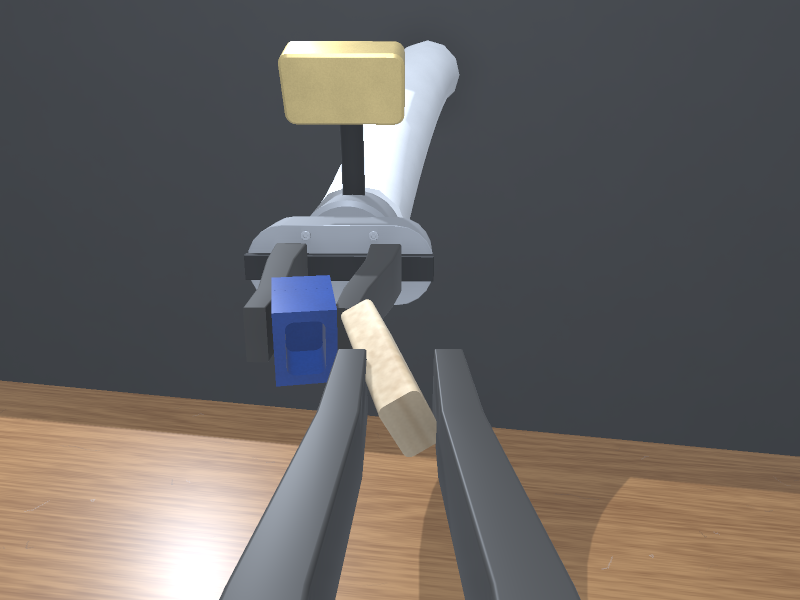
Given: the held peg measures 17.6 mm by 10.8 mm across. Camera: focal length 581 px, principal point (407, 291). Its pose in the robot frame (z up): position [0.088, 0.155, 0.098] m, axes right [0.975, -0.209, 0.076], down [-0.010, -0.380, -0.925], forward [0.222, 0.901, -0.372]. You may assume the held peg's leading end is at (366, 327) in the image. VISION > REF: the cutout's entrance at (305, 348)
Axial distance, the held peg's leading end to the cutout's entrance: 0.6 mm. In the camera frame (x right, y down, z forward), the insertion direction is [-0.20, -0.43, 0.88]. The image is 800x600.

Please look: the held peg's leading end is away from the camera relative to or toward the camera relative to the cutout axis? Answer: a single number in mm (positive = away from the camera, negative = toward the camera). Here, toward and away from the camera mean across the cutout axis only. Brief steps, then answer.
Tip at (366, 327), cutout at (305, 348)
Gap along the axis ≈ 0.6 mm
Pushed straight in, it lands at (366, 326)
Its miss has a component of 10.1 px toward the camera
Scale that way ≈ 2.76 px/mm
Offset = 10.1 / 2.76 = 3.7 mm
=> -3.7
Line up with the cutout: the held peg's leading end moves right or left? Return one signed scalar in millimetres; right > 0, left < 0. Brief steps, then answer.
Tip at (366, 327), cutout at (305, 348)
Gap along the axis ≈ 0.6 mm
Pushed straight in, it lands at (366, 326)
Its miss has a component of 63.9 px right
Scale that way ≈ 3.24 px/mm
Offset = 63.9 / 3.24 = 19.7 mm
=> -19.7
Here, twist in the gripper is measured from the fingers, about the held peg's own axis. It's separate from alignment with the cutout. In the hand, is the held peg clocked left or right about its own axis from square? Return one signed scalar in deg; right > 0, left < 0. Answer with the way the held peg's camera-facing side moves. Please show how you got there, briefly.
Across its tip, its midline runs from (351, 335) to (382, 318)
Square in the fingers, that would run from (349, 329) to (383, 325)
So it's rolled about 26° left
=> -26
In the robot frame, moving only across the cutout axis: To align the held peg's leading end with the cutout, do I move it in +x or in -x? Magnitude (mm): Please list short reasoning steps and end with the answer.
Move right ≈ -19.7 mm, along [0.98, -0.01, 0.20]
Move away from the camera ≈ 3.6 mm, along [0.20, 0.06, -0.98]
x: -19.7 × 0.98 + 3.6 × 0.2 = -18.6 mm
=> 18.6 mm -x
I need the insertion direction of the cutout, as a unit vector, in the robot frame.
[0.00, 1.00, 0.06]
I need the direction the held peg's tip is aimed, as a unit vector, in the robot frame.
[-0.07, 1.00, 0.03]
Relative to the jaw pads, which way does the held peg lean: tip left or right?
left
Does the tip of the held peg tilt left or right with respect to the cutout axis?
left
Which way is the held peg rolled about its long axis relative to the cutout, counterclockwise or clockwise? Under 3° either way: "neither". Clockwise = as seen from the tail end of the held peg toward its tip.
counterclockwise
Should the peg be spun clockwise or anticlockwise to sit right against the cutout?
clockwise
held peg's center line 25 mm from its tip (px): (386, 369)
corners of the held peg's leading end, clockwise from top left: (338, 314), (369, 297), (393, 339), (364, 356)
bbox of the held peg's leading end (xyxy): [338, 297, 393, 356]
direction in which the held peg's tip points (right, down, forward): [-0.27, -0.41, 0.87]
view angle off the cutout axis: 31°
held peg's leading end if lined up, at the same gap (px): (306, 349)
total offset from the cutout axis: 20.1 mm
